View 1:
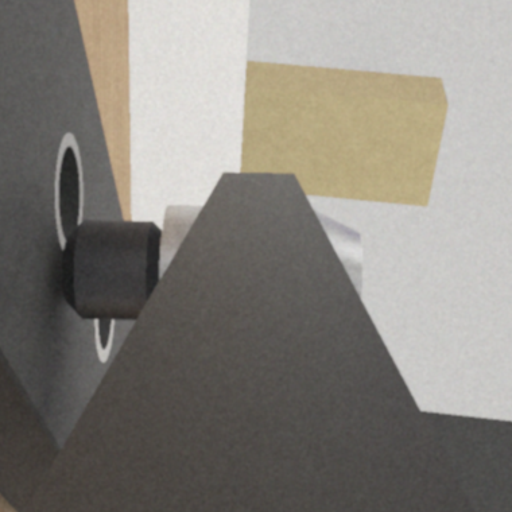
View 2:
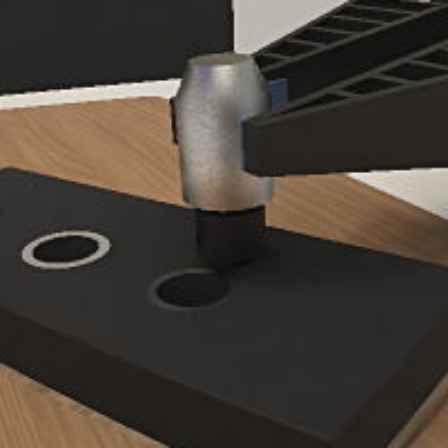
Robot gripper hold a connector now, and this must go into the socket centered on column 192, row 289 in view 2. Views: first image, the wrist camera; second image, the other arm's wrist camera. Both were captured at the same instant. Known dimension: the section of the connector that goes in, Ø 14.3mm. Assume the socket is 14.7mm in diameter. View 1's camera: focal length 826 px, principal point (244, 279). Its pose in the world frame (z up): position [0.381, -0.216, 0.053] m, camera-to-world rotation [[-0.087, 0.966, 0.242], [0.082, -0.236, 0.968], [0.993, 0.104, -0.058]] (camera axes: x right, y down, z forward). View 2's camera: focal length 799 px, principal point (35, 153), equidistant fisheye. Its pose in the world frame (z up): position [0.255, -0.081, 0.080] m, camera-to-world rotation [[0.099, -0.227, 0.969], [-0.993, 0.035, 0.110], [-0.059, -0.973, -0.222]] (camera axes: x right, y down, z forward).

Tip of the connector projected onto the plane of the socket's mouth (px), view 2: (232, 264)
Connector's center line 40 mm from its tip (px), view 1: (349, 274)
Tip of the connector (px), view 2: (231, 256)
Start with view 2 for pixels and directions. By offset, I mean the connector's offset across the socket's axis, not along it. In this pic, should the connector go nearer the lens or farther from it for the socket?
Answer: Nearer
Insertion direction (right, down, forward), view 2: [0.13, 0.95, 0.28]
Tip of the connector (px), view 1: (69, 269)
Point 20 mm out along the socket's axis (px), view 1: (201, 197)
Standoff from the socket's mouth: 1.8 mm
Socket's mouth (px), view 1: (69, 194)
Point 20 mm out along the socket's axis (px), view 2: (186, 193)
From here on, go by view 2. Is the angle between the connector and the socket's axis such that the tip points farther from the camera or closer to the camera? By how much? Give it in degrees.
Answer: 0 degrees
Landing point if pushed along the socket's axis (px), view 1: (57, 268)
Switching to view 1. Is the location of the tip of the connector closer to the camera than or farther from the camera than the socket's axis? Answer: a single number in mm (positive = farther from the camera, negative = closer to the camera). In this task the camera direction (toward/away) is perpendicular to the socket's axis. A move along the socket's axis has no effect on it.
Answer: -7.1
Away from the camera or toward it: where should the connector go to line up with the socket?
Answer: Away from it
